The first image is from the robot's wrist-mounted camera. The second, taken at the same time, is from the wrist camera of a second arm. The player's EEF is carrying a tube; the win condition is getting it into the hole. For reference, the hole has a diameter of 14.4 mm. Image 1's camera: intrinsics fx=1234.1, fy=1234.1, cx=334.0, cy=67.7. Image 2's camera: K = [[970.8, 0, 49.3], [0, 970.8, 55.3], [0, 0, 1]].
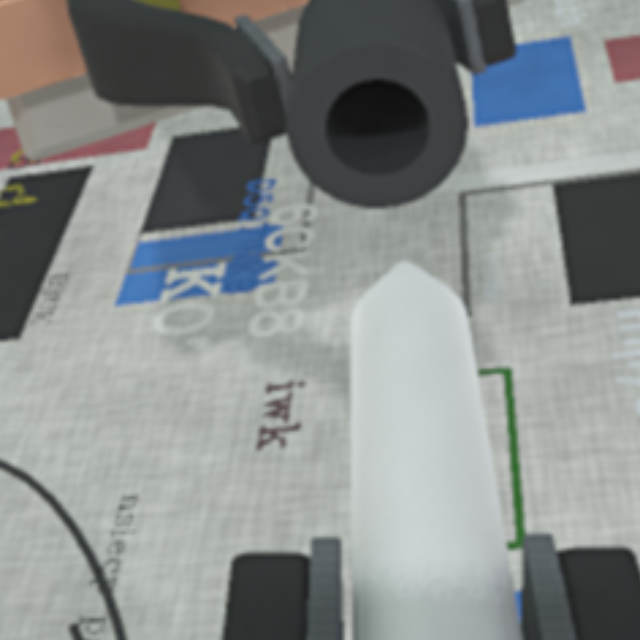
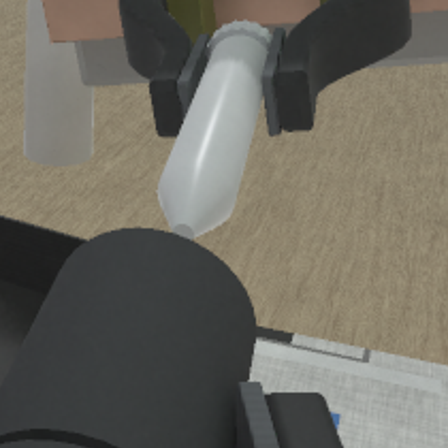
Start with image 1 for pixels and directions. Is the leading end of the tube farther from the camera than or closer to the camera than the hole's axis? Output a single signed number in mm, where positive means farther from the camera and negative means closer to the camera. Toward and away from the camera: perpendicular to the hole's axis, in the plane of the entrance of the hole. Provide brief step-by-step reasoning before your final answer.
Image 1: tip at (404, 274), hole at (377, 127)
Image 2: tip at (183, 233), hole at (153, 315)
Let g be the gap along the axis, d the offset away from image 1's camera, and s the offset to the right in image 1
s ≈ 2.1 mm
In image 1 it looks 17.1 mm out along the axis: 0.39 g + 0.92 d - 0.01 s = 17.1
In image 2 it looks 13.0 mm out along the axis: 0.62 g - 0.73 d - 0.29 s = 13.0
Solving: g = 29.3 mm, d = 6.2 mm
Answer: 6.2

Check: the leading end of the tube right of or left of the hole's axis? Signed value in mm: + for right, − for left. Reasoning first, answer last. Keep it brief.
Tip at (404, 274), hole at (377, 127)
Gap along the axis ≈ 29.2 mm
Pushed straight in, it lands at (395, 168)
Its miss has a component of 15.0 px right
Scale that way ≈ 7.27 px/mm
Offset = 15.0 / 7.27 = 2.1 mm
Answer: 2.1
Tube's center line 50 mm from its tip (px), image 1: (432, 595)
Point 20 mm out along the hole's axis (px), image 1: (381, 192)
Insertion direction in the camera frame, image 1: [0.01, -0.35, 0.94]
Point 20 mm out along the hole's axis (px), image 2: (182, 229)
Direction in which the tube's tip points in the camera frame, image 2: [-0.30, 0.37, -0.88]
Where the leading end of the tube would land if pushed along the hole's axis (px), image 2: (142, 355)
